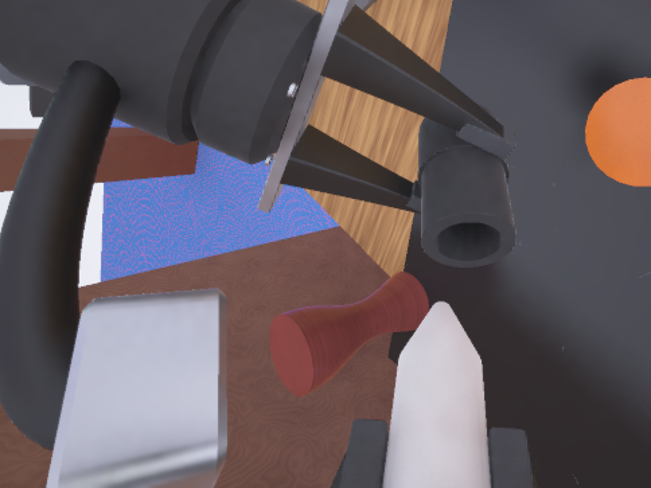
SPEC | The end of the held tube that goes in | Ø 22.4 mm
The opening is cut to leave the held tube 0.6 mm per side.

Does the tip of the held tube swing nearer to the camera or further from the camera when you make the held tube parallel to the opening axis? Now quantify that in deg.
Nearer, 17°

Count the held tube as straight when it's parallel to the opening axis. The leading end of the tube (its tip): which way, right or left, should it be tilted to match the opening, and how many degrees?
Left, 2°

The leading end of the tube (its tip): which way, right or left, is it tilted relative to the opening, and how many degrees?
Right, 2°

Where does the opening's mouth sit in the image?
x=468, y=242

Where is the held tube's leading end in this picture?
x=441, y=308

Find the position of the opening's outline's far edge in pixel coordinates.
x=468, y=260

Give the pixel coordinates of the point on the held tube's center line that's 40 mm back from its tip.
x=437, y=442

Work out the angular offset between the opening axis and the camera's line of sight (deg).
55°

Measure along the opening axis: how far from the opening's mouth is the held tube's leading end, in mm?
24.7 mm

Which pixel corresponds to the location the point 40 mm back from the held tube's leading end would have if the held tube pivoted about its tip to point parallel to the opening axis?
x=445, y=463

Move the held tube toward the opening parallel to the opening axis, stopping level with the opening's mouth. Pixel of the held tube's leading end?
x=439, y=242

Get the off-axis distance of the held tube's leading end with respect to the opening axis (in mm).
10.2 mm
